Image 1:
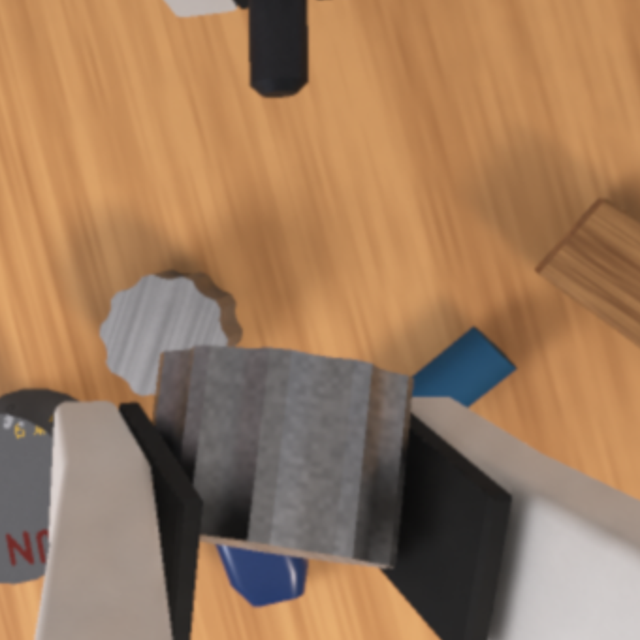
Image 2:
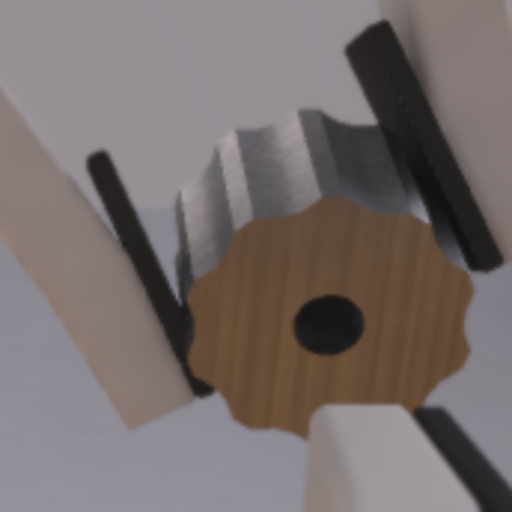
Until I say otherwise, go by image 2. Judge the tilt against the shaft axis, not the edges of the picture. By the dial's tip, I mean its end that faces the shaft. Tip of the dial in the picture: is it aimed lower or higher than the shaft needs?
lower
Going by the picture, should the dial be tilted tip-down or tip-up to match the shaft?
tip-up
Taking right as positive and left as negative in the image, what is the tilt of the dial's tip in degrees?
-6°
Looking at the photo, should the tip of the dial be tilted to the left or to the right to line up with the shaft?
To the right.
